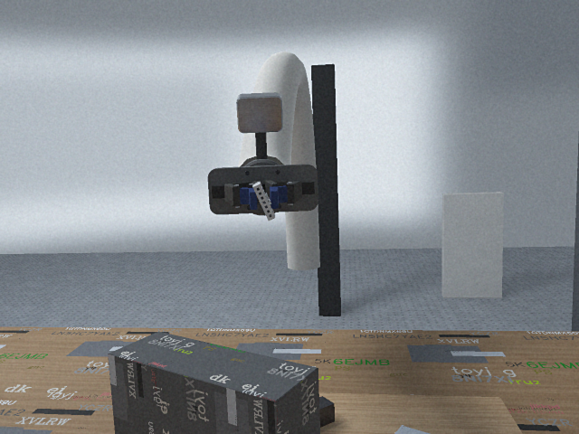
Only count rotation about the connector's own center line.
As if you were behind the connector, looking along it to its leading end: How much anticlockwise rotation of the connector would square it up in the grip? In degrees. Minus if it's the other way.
22

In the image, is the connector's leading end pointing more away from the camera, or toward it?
Toward
